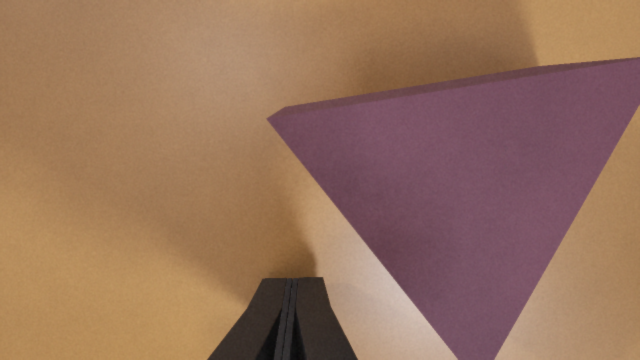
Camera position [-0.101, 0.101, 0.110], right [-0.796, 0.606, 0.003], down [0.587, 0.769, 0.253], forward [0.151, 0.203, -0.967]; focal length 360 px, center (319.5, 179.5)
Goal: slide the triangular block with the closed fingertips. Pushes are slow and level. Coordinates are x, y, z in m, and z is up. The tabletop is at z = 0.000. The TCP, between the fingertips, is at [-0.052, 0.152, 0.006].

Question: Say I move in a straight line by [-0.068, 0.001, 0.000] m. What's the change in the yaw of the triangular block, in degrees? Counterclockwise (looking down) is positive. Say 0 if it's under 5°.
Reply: 54

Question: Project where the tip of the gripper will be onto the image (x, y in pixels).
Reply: [473, 191]

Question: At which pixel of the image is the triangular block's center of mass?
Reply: [437, 178]

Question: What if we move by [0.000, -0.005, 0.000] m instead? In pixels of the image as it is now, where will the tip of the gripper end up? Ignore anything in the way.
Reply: [285, 299]
